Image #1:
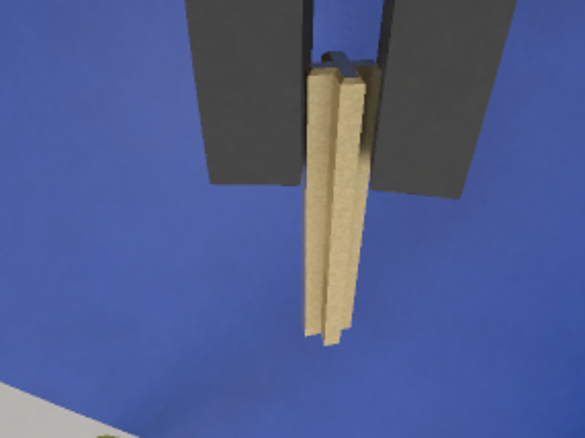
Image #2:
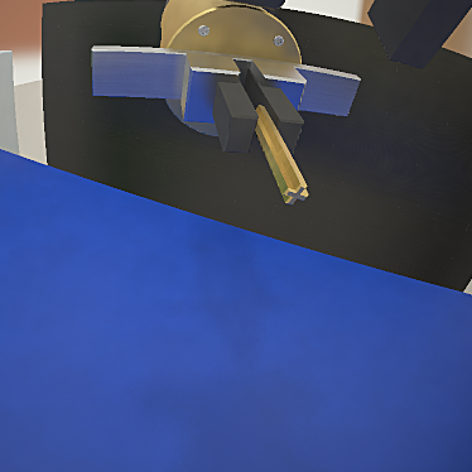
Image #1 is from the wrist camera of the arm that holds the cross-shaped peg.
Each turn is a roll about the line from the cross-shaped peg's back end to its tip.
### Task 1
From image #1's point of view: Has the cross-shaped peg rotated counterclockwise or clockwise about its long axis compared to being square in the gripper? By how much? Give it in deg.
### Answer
Counterclockwise, 17 deg
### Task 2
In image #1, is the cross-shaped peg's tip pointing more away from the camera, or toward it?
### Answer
Away
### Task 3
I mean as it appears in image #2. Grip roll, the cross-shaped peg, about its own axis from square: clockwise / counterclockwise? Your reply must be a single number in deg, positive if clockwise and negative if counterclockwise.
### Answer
17
